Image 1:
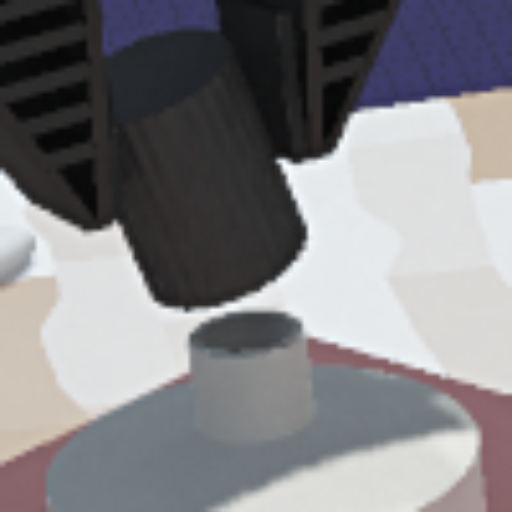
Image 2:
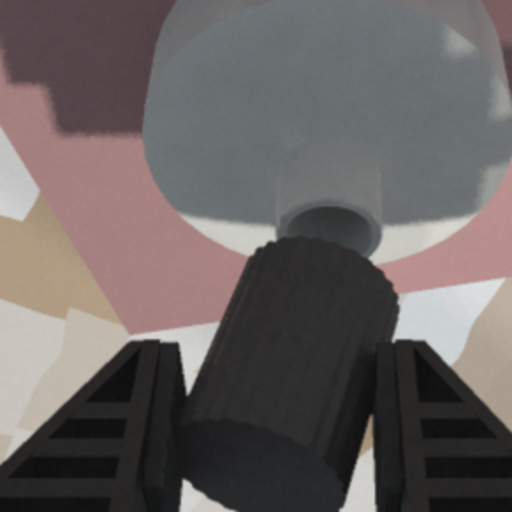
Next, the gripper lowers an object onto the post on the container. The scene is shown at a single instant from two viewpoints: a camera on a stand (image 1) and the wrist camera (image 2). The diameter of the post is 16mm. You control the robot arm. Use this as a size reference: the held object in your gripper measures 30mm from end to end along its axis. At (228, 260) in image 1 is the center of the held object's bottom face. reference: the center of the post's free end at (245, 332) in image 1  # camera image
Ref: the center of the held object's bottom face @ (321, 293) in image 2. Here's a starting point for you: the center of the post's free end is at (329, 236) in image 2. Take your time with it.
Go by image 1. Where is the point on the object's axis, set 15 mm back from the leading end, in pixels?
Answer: (188, 168)
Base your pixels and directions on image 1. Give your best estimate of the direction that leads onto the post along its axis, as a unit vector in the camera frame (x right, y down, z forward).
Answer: [0.11, 0.91, 0.41]
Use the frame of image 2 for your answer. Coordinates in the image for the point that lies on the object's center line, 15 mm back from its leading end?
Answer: (290, 378)
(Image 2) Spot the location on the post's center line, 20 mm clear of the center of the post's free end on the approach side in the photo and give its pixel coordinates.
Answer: (329, 346)
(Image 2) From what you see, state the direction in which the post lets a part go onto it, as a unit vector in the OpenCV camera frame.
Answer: [0.00, -0.71, 0.70]
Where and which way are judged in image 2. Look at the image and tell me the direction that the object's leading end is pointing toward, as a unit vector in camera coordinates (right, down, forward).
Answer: [0.27, -0.68, 0.68]
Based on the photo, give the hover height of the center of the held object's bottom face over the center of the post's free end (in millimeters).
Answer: 11 mm
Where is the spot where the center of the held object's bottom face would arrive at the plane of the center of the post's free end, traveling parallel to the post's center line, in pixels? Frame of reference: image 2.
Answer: (321, 236)
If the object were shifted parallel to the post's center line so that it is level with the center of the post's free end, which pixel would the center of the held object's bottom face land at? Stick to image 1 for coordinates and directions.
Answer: (237, 334)
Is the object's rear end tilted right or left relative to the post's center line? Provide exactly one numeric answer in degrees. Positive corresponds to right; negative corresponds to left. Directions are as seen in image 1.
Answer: -14
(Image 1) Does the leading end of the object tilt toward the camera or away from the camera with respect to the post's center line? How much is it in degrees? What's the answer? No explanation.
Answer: away, 7 deg
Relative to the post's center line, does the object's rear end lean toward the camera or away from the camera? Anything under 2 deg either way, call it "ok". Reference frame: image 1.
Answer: toward
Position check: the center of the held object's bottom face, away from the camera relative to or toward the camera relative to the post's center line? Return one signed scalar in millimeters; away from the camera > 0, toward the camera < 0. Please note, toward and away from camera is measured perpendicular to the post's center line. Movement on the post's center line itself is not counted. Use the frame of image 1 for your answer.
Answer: 0
